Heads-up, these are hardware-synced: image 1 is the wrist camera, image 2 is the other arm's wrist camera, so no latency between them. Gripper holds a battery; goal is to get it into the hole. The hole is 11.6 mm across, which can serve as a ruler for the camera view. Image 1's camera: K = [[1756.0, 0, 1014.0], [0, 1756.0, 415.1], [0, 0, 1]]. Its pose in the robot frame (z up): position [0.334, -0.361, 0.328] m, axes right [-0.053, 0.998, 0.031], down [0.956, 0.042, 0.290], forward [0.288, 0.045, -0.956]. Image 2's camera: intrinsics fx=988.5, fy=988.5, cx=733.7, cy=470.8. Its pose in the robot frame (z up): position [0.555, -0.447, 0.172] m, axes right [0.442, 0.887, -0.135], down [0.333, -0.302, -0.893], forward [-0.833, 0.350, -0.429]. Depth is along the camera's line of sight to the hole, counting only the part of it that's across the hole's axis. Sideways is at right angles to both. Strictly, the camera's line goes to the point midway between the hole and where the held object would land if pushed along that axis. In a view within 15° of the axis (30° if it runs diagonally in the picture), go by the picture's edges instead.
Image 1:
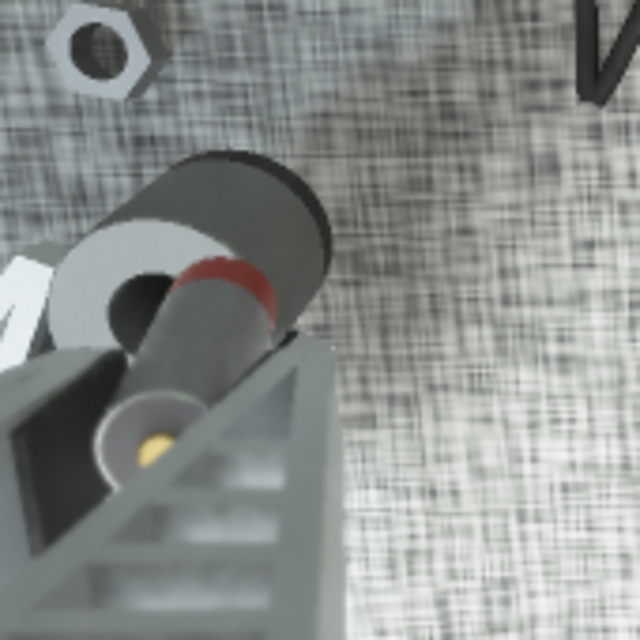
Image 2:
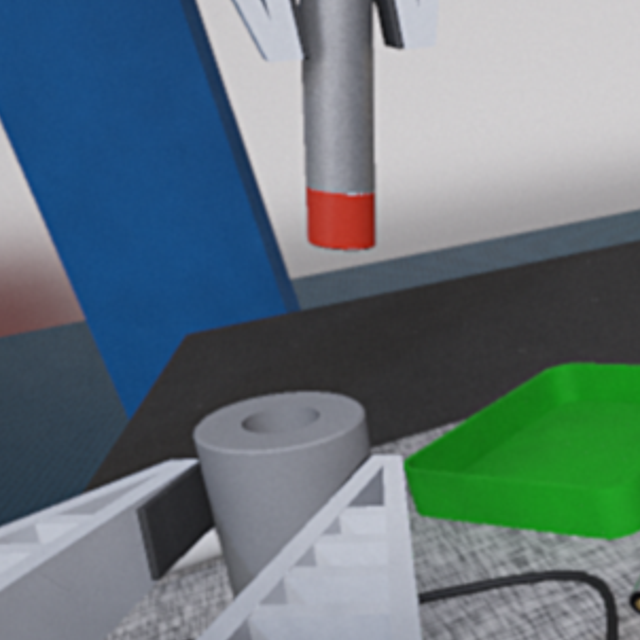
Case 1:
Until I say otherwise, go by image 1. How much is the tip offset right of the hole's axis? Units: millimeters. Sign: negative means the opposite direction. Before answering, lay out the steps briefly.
Tip at (224, 303), hole at (159, 319)
Gap along the axis ≈ 24.5 mm
Pushed straight in, it lands at (277, 243)
Its miss has a component of 129.7 px right
Scale that way ≈ 8.86 px/mm
Offset = 129.7 / 8.86 = 14.6 mm
=> 14.6

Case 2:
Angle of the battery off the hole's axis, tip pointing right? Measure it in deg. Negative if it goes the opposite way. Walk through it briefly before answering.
Tip at (224, 303)
30 mm back along its center line: (185, 396)
If it were straight, that would be at (138, 400)
The difference has a component of 46.4 px right
At about 11.74 px/mm, that's 46.4 / 11.74 = 4.0 mm
Its rear end leans asin(4.0 / 30) = 8° that way, so its tip points left
=> -8

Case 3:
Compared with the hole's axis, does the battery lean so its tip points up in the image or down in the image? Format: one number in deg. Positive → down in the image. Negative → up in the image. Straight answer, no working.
0

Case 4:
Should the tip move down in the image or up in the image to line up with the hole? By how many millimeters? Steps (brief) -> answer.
Tip at (224, 303), hole at (159, 319)
Gap along the axis ≈ 24.5 mm
Pushed straight in, it lands at (277, 243)
Its miss has a component of 71.4 px up in the image
Scale that way ≈ 8.19 px/mm
Offset = 71.4 / 8.19 = 8.7 mm
=> 8.7 mm down
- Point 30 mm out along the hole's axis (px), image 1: (75, 406)
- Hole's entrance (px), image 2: (281, 419)
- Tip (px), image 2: (342, 245)
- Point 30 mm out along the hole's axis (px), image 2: (242, 229)
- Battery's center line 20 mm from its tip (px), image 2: (339, 115)
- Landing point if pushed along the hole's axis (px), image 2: (364, 387)

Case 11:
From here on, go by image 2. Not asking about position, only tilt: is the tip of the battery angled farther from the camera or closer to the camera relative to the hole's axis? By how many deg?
1 degree closer
